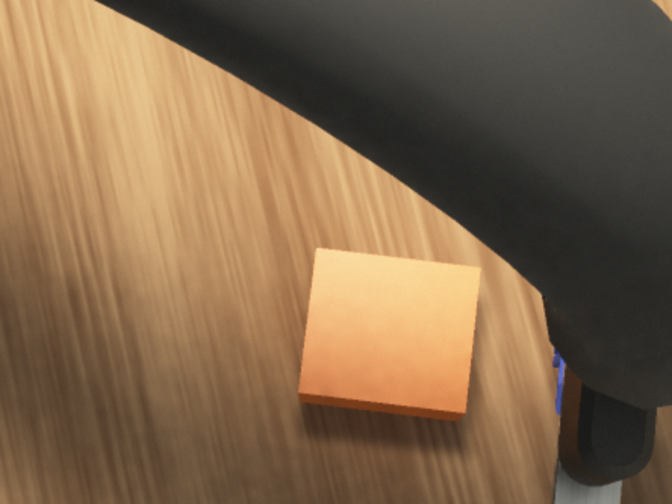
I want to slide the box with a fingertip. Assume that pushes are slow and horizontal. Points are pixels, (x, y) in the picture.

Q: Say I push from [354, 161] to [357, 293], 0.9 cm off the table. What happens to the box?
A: It slides, and turns counterclockwise by about 10° (seen from above).
